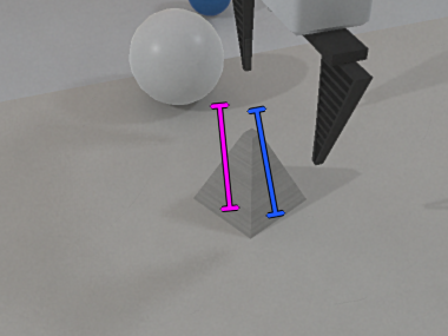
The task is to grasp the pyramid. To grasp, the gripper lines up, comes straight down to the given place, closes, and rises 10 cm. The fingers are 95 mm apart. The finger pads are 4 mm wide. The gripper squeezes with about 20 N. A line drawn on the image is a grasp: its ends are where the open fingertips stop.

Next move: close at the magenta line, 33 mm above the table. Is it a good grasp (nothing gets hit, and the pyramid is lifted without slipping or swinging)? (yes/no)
no
